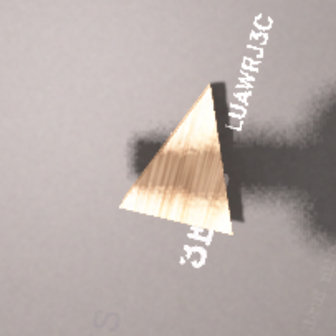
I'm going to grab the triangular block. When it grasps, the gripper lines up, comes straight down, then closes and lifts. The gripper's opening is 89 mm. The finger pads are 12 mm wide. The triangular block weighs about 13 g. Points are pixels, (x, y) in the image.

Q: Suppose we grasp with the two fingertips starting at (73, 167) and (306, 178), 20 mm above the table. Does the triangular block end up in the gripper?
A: No.
